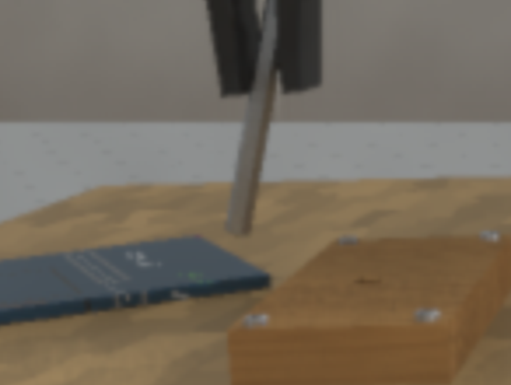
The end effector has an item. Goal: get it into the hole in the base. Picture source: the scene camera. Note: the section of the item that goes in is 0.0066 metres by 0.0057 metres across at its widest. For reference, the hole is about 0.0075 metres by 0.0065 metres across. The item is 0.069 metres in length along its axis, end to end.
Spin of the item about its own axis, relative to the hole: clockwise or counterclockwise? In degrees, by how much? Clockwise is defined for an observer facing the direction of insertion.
Unclear from this view: somewhere between 46.0° clockwise and 15.0° counterclockwise. A closer look or another angle would help.
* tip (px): (237, 233)
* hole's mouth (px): (368, 280)
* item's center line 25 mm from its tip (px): (254, 136)
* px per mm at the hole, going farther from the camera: 0.8
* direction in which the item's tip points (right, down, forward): [-0.19, 0.97, 0.17]
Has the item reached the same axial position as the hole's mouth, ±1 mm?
no
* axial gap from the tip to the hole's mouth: 14.1 mm
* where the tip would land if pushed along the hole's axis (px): (241, 289)
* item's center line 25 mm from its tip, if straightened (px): (229, 134)
